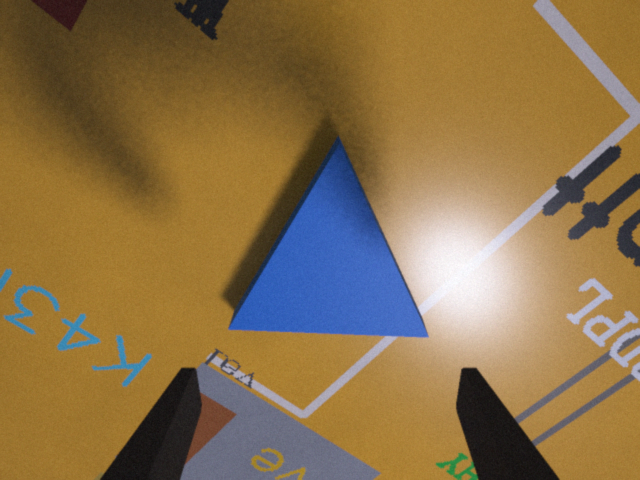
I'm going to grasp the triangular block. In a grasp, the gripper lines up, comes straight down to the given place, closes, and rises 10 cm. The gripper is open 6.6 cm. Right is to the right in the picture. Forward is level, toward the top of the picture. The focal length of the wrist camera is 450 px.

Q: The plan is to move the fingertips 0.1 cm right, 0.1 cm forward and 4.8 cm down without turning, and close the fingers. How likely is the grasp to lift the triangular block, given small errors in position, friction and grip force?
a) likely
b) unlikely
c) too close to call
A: c
